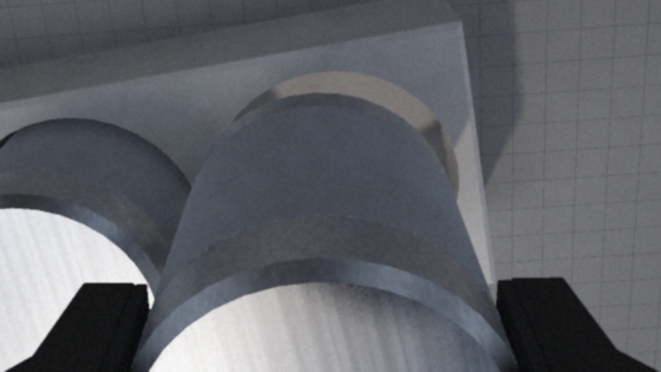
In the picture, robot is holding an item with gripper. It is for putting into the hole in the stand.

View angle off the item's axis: 31 degrees
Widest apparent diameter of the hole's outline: 247 px
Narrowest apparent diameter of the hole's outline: 219 px
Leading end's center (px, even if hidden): x=320, y=208
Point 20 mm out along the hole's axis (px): x=338, y=236
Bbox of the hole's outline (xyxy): [212, 71, 459, 291]
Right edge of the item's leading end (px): x=439, y=204
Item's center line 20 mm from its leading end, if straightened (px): x=321, y=267
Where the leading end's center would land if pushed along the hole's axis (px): x=320, y=173
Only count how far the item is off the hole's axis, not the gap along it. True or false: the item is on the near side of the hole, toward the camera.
True
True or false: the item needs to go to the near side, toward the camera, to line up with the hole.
False
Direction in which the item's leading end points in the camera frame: [0.01, -0.29, 0.96]
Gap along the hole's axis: 15.3 mm
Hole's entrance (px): x=335, y=187
